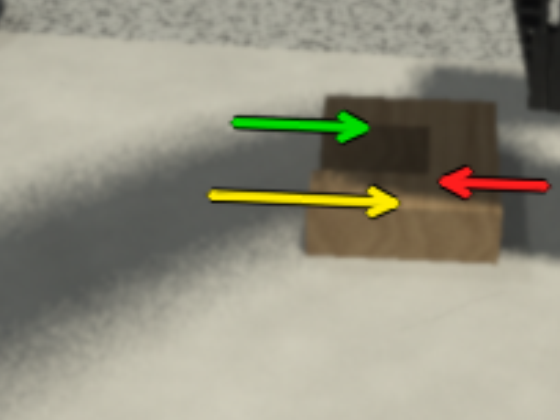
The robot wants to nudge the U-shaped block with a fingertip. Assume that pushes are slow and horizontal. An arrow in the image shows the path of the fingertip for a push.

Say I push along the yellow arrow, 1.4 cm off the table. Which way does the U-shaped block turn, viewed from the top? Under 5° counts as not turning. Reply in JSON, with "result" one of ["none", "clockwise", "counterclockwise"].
{"result": "counterclockwise"}
